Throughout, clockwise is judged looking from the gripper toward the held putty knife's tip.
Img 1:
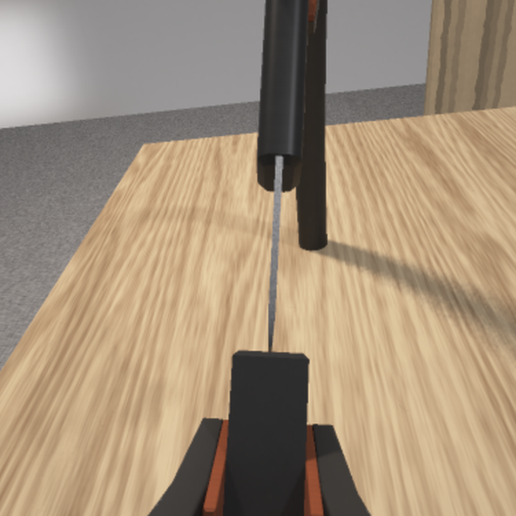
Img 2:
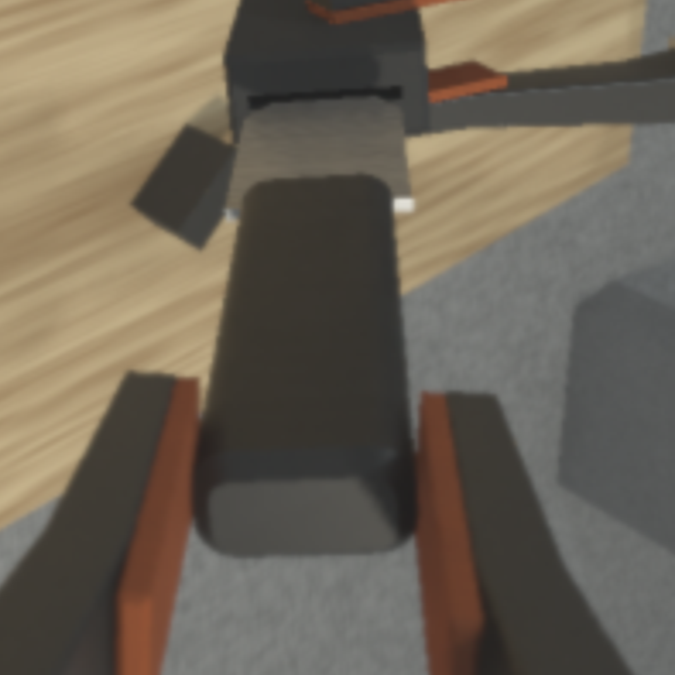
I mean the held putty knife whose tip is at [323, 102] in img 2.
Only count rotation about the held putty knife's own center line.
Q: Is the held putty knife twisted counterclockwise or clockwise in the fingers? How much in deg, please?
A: counterclockwise, 7°
